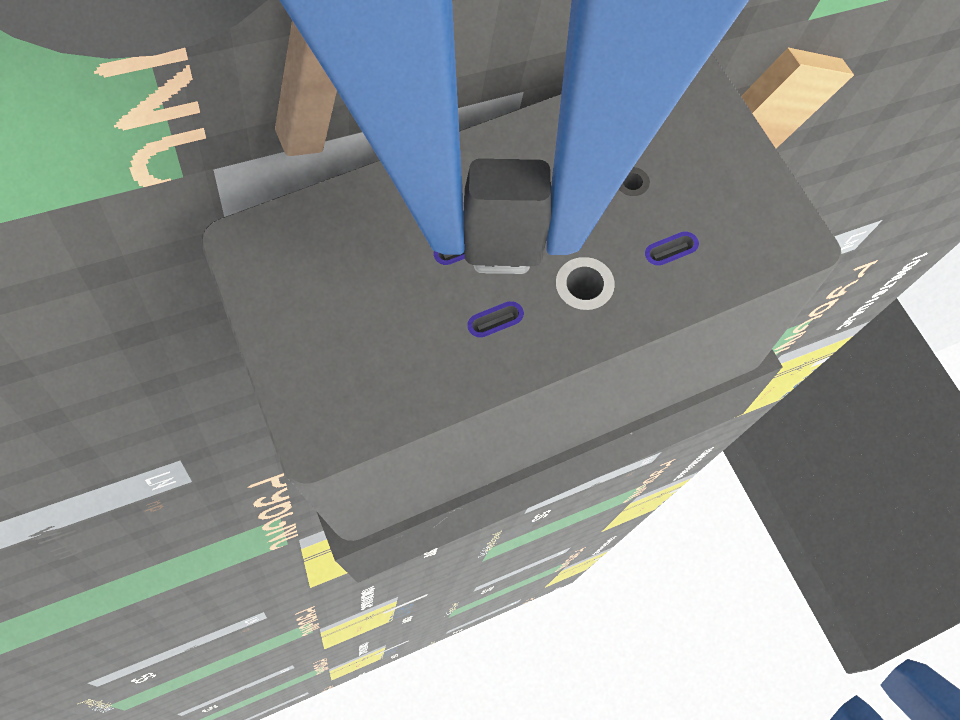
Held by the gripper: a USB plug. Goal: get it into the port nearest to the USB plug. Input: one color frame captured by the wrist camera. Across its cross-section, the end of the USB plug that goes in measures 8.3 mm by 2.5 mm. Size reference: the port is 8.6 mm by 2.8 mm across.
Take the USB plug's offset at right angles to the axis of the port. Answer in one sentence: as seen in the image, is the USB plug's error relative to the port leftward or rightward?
Its error is rightward.
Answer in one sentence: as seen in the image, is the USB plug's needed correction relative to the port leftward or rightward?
Its needed correction is leftward.
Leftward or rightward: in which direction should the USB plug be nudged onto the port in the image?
Leftward
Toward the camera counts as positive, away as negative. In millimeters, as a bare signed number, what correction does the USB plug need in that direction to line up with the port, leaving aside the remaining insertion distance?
-2.5
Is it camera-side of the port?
Yes.
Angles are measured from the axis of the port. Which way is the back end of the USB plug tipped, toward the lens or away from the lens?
Toward the lens
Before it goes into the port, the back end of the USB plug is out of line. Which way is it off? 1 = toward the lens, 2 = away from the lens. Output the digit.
1
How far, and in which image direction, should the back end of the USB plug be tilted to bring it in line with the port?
2° to the left
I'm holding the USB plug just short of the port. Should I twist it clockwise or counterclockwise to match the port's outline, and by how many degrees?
Counterclockwise, 24 degrees.
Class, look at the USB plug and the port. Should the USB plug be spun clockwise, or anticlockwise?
anticlockwise
